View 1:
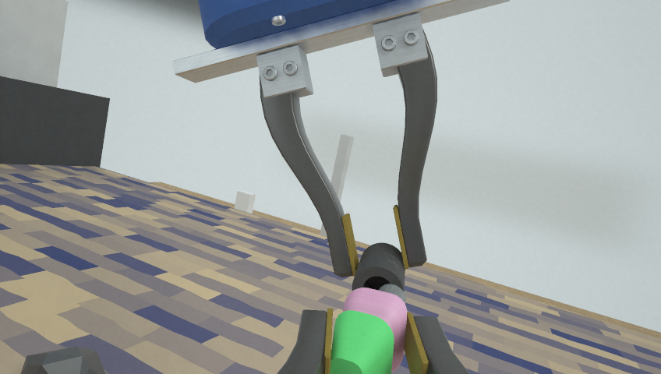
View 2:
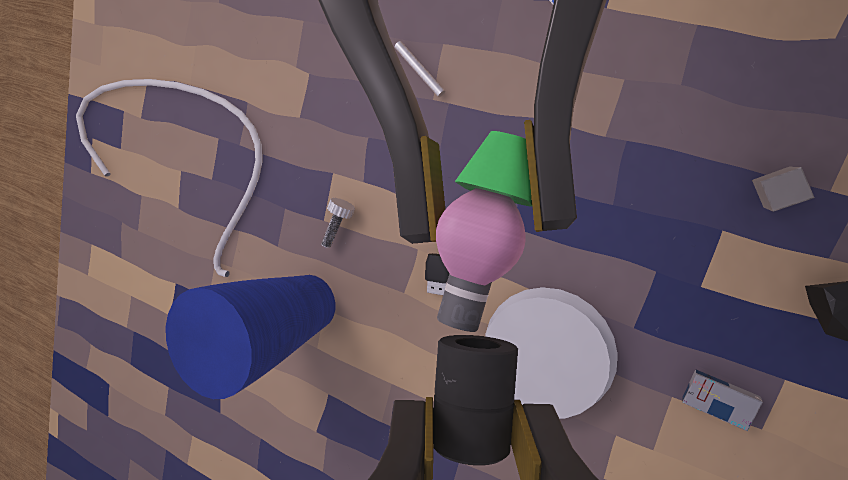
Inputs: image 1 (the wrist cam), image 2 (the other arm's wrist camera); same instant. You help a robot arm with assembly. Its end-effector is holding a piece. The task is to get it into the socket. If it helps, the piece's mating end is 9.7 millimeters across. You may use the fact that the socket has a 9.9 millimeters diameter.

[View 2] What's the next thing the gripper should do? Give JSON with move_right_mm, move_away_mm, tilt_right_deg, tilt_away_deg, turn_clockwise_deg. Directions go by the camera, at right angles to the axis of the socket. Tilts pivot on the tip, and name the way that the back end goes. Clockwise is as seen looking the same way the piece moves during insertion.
{"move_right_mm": 5.0, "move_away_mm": -0.9, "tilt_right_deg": -12, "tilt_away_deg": 0, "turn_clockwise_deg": 0}
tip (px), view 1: [391, 296]
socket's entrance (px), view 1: [377, 290]
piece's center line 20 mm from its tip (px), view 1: [374, 328]
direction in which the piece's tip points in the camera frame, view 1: [0.39, -0.22, 0.89]
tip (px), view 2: [456, 324]
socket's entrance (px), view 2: [478, 343]
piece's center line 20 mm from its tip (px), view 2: [481, 239]
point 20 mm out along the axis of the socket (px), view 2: [484, 254]
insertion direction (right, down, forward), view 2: [-0.07, 1.00, 0.02]
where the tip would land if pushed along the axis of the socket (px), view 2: [455, 340]
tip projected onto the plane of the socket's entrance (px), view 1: [392, 292]

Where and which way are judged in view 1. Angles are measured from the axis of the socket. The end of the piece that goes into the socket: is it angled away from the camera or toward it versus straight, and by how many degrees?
Toward the camera, 3°

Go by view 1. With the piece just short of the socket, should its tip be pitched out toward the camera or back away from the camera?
Back away from the camera

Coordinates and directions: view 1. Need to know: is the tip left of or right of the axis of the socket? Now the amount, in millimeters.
5 mm right
